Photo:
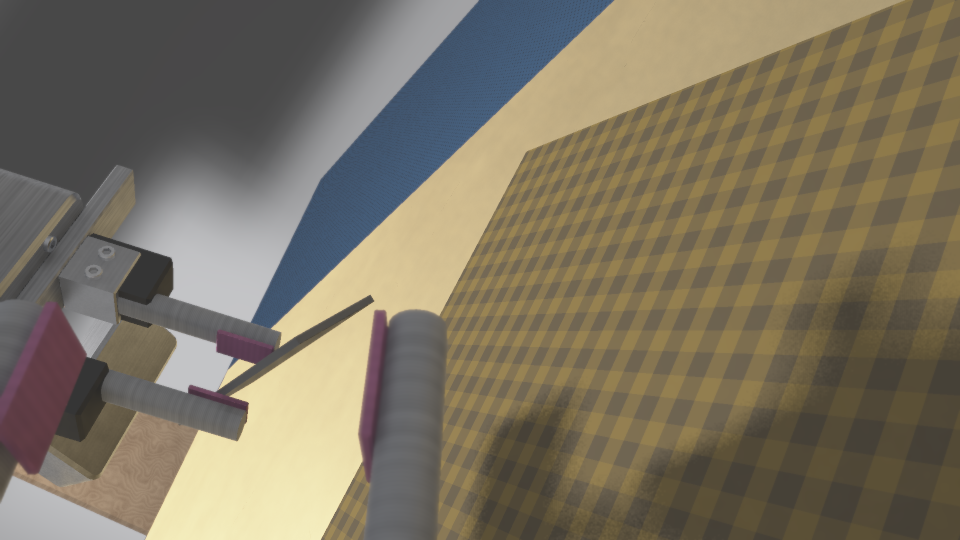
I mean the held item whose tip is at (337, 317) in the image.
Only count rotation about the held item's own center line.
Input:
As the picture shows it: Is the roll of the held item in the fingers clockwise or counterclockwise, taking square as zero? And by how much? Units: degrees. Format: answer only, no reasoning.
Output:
clockwise, 31 deg

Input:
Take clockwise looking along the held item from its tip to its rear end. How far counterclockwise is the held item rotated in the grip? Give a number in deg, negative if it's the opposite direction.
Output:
-31

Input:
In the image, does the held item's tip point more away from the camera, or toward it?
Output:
toward
